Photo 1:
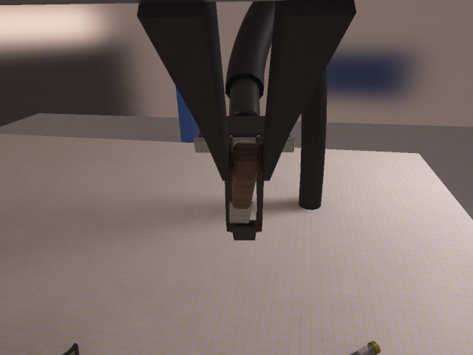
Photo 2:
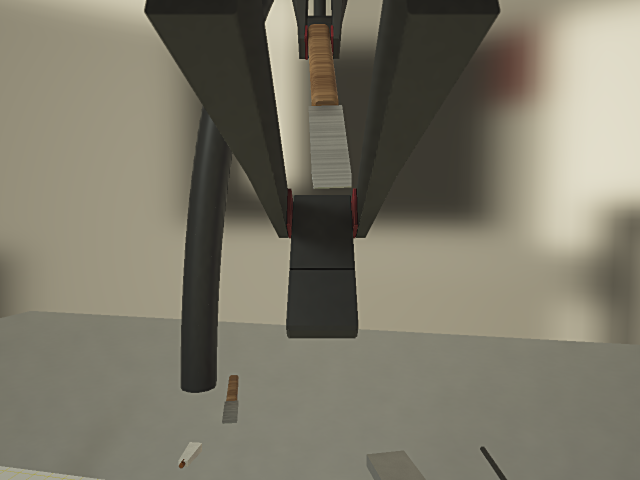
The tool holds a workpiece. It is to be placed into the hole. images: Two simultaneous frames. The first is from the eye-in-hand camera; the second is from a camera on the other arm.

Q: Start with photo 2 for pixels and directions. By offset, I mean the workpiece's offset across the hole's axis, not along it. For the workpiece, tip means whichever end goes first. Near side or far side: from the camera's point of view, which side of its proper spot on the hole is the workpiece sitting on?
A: Far side
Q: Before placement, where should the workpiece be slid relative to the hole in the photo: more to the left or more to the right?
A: It should be slid more to the left.
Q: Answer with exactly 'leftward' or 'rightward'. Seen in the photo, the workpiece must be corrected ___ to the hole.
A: leftward
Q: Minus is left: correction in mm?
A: -5 mm
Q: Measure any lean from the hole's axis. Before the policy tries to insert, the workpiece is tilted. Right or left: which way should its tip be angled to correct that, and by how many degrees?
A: Left, 3 degrees
